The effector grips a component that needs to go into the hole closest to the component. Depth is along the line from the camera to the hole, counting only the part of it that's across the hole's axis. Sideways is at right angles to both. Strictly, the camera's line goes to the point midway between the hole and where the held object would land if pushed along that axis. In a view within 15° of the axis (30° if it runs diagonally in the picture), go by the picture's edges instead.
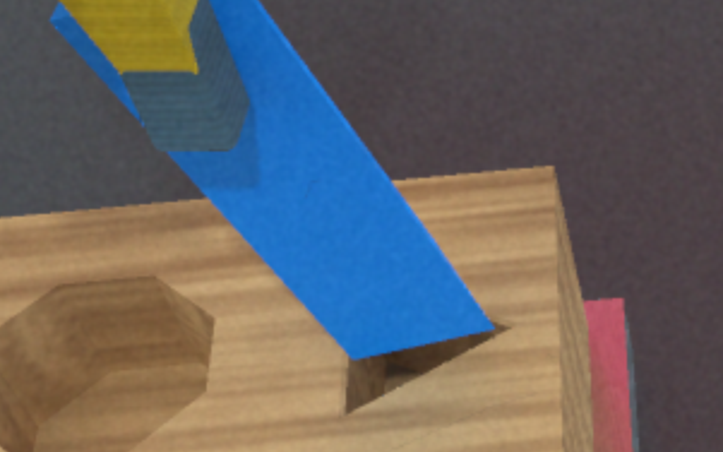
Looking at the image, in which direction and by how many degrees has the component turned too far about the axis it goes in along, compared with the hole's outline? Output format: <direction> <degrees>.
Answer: clockwise 35.1
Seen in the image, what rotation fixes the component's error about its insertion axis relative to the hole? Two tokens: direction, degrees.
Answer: anticlockwise 35.1
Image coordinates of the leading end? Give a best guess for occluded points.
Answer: [430, 313]
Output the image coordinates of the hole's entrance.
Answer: [402, 335]
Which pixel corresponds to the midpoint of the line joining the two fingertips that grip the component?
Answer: [231, 44]
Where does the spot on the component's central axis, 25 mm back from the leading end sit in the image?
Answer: [352, 213]
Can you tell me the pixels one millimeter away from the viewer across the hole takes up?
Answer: 4.2
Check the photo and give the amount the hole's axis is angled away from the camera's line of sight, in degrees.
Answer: 45.4°
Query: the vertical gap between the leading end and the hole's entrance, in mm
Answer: 4.9 mm
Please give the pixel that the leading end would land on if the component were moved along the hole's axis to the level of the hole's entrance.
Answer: [437, 333]
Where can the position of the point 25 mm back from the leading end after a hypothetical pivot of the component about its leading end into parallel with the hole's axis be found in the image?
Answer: [392, 199]
